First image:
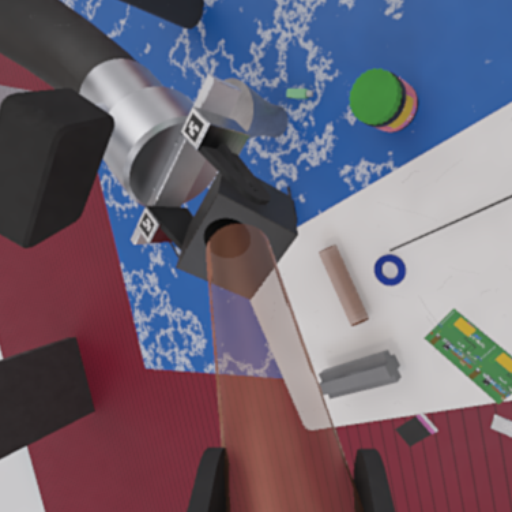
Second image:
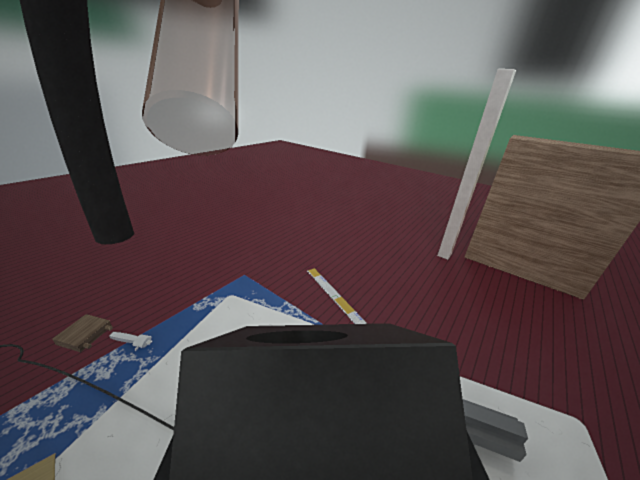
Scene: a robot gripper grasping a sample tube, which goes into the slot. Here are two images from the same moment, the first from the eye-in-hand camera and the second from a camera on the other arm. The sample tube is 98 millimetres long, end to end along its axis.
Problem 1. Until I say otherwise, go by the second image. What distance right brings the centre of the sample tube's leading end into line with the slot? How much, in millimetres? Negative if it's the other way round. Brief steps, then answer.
Tip at x=193, y=130, slot at x=297, y=335
Gap along the axis ≈ 54.7 mm
Pushed straight in, it lands at x=171, y=341
Its miss has a component of 126.0 px left
Scale that way ≈ 4.35 px/mm
Offset = 126.0 / 4.35 = 29.0 mm
So: 29.0
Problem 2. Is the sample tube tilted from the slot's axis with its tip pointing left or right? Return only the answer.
right
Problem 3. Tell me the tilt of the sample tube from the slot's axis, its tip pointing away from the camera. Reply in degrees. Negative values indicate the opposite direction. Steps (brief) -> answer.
If it were straight, the sample tube would be seen about 122° from end-on
It's seen about 131° from end-on
Its back end leans 131 - 122 = 9° away from the camera, so its tip points towards the camera
So: -9
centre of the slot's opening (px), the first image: x=227, y=238
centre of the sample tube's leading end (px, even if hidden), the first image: x=238, y=250
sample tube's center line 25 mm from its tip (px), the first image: x=247, y=291
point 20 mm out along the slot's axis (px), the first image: x=224, y=259
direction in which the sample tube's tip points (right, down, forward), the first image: [-0.23, -0.56, 0.80]
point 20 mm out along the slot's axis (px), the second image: x=297, y=256
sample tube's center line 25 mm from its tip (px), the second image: x=198, y=66
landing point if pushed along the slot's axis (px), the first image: x=243, y=191
